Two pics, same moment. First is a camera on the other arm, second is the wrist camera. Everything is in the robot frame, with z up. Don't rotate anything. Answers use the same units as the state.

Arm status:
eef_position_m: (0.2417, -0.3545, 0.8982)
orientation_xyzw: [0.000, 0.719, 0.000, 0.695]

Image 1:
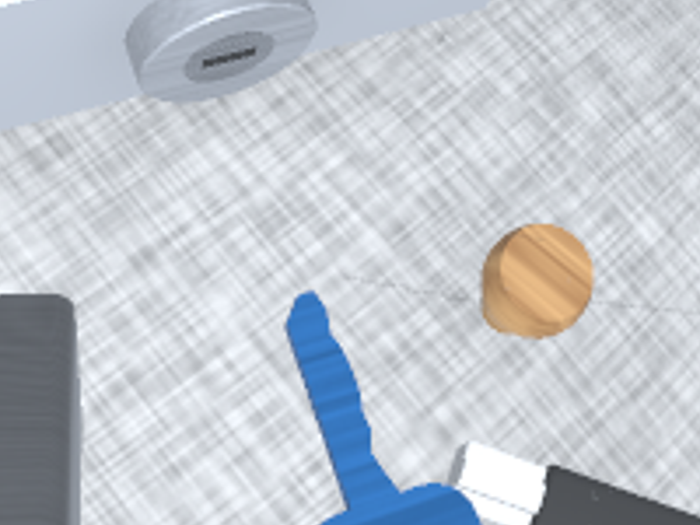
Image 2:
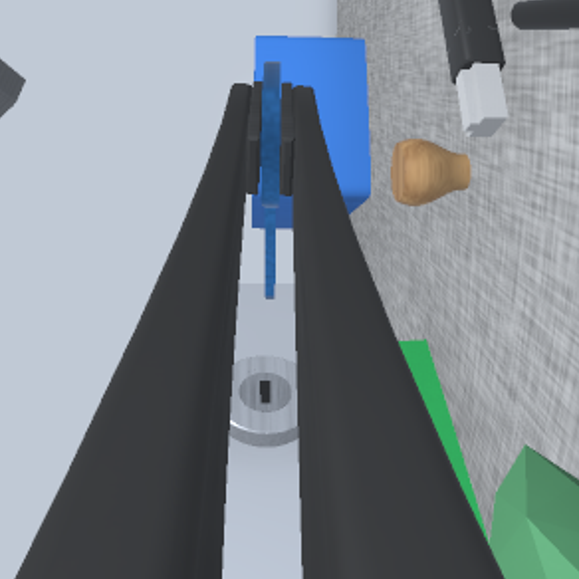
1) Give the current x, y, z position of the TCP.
(0.2417, -0.3545, 0.8982)
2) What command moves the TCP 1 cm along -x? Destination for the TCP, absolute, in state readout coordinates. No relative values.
(0.2317, -0.3545, 0.8982)
